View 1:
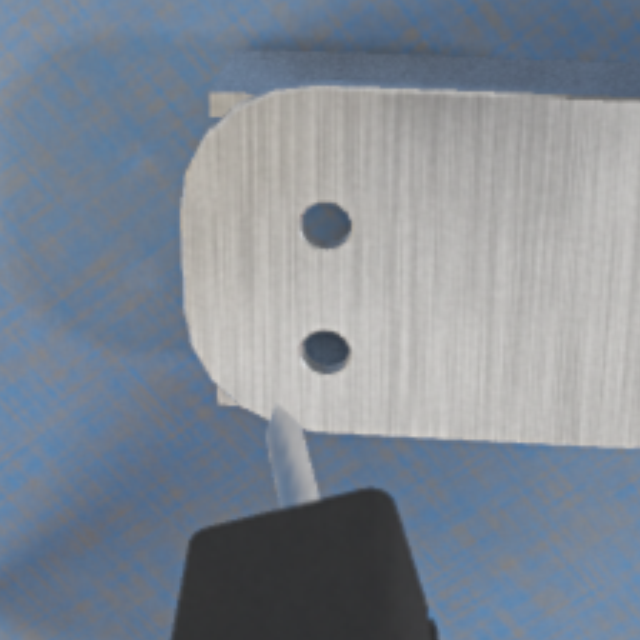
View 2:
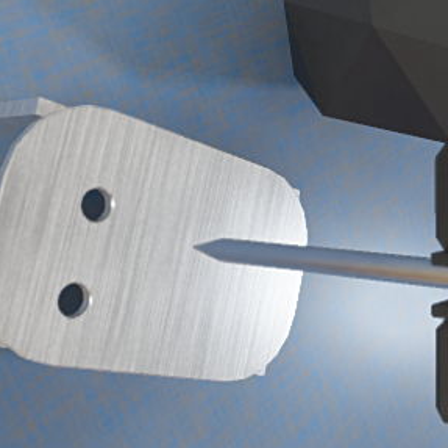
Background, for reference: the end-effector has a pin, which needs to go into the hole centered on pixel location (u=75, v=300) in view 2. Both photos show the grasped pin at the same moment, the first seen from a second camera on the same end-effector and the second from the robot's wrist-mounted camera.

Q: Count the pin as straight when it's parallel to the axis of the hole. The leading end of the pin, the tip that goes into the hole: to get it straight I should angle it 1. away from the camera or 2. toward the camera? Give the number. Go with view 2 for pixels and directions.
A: 1
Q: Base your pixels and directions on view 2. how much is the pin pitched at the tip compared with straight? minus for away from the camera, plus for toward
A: +14°
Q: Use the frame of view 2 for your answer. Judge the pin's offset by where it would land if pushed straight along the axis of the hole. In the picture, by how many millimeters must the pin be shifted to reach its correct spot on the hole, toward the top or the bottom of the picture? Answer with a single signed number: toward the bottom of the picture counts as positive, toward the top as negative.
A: +11.6 mm
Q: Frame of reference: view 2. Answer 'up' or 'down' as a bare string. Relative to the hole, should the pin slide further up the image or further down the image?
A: down
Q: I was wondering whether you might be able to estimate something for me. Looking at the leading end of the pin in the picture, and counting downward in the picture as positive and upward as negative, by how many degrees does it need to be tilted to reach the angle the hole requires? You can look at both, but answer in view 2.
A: -2°
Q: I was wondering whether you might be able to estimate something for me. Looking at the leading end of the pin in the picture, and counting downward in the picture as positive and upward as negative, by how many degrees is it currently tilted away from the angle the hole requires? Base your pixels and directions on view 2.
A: +2°
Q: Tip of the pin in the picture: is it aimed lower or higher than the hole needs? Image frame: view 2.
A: lower
